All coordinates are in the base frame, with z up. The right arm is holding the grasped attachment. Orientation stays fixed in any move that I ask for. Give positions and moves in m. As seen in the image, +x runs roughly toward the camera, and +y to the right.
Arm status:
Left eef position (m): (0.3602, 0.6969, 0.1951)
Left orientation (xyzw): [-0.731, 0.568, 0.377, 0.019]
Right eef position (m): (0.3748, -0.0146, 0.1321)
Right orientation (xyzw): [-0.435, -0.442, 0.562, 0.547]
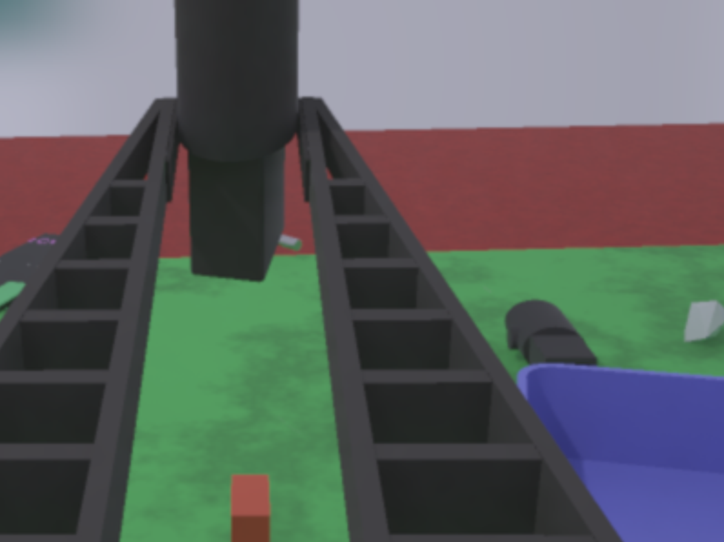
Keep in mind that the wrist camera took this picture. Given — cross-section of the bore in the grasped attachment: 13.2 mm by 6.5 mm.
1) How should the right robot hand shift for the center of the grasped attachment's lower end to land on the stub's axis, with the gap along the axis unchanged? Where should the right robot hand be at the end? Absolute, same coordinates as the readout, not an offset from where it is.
(0.3802, -0.0132, 0.1321)
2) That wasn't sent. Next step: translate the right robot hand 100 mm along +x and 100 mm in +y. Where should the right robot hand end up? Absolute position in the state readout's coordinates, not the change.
(0.4748, 0.0854, 0.1321)
